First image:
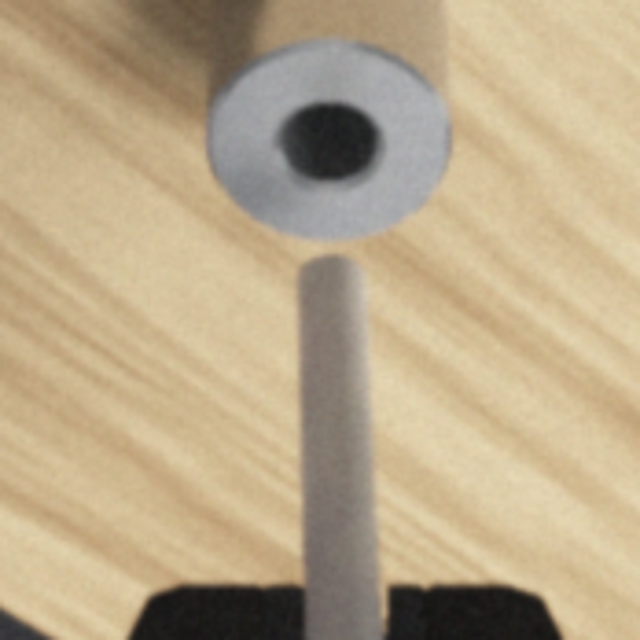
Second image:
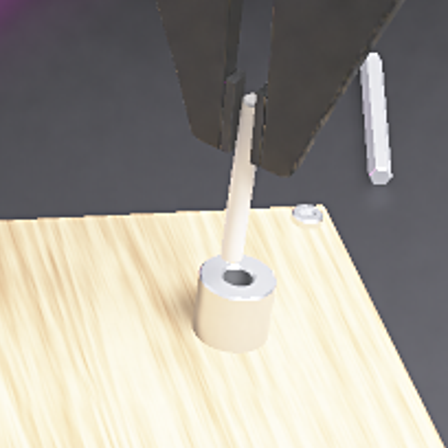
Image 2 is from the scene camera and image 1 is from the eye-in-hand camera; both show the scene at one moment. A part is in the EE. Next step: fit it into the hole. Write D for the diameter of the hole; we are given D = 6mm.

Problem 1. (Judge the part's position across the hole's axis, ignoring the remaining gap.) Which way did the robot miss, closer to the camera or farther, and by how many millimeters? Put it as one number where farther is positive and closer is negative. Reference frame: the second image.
-4.0 mm
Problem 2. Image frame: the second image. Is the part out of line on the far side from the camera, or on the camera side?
On the camera side, 4.0 mm.
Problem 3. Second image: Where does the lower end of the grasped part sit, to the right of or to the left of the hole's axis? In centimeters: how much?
Left, 0.18 cm
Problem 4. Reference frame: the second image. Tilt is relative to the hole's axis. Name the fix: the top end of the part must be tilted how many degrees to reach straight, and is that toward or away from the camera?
3.3 degrees away from the camera
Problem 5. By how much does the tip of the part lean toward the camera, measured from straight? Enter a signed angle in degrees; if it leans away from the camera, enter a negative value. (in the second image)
-3.3°
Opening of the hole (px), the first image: (329, 147)
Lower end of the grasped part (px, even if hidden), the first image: (330, 275)
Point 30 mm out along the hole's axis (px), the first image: (326, 486)
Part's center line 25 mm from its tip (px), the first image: (342, 583)
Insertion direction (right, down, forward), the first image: [0.00, -0.74, 0.67]
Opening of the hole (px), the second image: (238, 275)
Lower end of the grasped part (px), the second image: (231, 257)
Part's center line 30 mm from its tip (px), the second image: (249, 133)
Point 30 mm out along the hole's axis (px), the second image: (256, 147)
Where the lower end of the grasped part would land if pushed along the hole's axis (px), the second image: (226, 286)
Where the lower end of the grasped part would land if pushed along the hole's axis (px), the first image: (331, 205)
